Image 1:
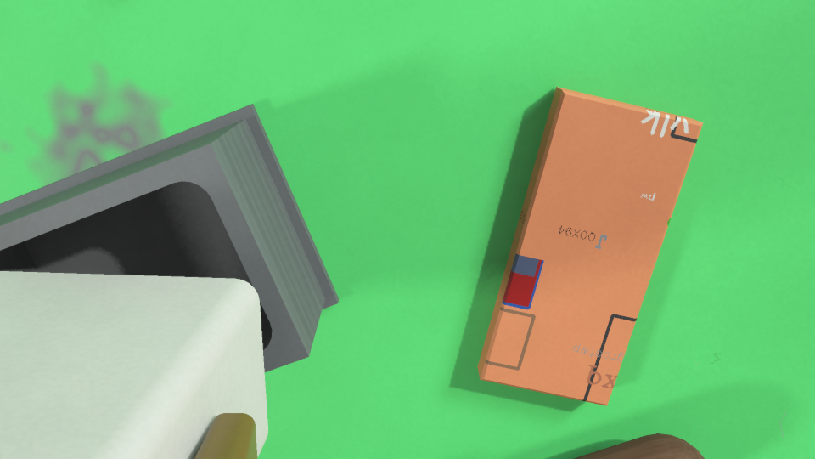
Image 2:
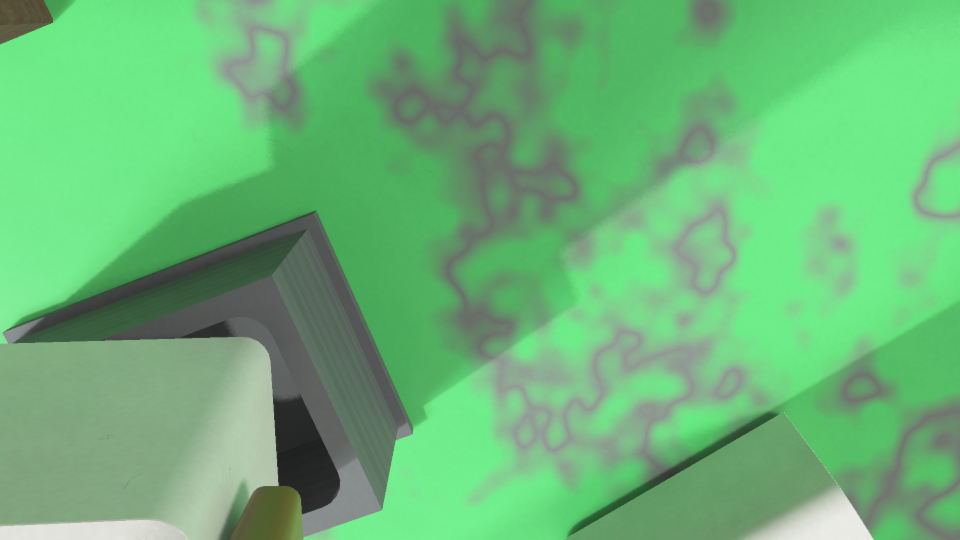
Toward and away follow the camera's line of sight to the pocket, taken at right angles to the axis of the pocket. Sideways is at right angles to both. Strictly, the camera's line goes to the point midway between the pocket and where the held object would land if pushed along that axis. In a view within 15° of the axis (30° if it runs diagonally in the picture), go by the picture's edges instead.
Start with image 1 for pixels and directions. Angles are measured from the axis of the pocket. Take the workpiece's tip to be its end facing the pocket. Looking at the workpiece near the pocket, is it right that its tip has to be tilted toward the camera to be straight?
No
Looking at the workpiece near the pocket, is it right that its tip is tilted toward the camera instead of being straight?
Yes
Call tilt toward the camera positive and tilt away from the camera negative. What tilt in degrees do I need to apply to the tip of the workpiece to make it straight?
-5°
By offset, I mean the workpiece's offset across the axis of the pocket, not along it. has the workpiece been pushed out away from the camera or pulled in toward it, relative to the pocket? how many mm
pushed out away from the camera, 1.7 mm
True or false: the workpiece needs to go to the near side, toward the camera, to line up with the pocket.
True
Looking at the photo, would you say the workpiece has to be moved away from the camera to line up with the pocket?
No
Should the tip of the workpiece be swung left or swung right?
It should be swung left.
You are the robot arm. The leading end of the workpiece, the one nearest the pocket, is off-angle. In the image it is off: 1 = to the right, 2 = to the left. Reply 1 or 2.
1
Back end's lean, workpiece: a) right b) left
b
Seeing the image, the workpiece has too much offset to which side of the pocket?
The right
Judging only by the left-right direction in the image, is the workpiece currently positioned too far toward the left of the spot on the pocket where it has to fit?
No
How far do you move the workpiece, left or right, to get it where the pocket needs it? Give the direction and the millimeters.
7.0 mm left
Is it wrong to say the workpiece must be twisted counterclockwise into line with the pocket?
No
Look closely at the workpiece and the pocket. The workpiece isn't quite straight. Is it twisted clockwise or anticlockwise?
clockwise
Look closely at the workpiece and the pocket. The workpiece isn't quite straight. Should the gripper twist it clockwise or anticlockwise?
anticlockwise
